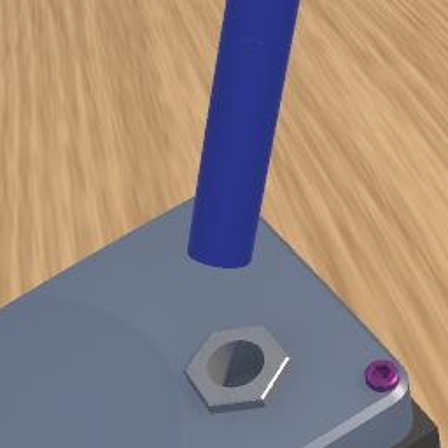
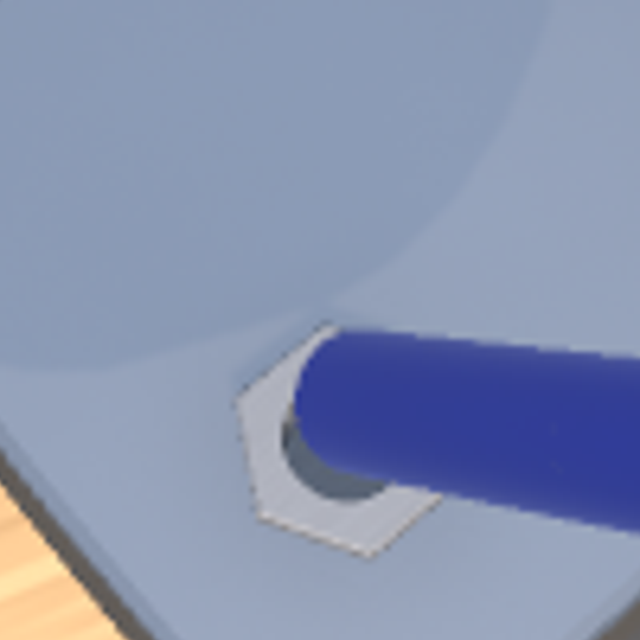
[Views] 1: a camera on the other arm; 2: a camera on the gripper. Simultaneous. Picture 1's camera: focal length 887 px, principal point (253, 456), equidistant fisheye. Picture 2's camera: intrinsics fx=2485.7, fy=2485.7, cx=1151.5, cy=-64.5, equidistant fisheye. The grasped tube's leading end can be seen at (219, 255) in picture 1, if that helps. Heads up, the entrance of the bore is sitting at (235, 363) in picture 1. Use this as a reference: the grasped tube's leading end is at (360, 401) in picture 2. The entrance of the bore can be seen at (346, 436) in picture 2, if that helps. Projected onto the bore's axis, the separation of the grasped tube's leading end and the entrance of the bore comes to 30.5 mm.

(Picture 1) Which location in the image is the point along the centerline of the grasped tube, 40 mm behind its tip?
(257, 32)

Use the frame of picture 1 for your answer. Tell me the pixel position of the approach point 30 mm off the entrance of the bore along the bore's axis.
(196, 263)

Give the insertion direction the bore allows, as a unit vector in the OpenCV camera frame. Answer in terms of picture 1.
[0.21, 0.51, 0.83]

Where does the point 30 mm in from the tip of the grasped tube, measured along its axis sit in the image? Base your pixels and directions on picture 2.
(556, 433)

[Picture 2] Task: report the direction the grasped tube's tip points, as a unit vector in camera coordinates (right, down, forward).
[-0.71, 0.08, 0.70]

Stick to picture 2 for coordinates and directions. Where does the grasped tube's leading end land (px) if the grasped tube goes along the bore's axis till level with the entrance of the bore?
(362, 480)

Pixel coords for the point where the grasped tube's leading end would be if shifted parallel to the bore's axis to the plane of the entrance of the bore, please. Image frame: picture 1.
(255, 358)

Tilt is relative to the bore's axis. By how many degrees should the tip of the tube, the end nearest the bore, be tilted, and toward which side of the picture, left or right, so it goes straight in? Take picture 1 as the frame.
27° to the right

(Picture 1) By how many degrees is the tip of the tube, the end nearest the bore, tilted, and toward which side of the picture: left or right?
27° to the left

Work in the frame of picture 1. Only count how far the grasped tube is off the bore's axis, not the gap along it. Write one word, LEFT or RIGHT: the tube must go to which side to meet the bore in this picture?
LEFT

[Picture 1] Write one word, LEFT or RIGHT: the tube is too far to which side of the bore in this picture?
RIGHT

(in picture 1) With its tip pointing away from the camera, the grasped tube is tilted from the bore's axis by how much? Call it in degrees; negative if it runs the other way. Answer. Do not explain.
-18

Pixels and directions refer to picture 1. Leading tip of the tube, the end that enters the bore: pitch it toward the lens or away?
Away

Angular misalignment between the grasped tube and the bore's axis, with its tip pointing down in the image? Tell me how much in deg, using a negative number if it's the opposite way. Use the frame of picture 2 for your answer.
-13

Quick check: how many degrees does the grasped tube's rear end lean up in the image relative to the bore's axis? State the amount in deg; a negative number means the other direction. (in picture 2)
-13
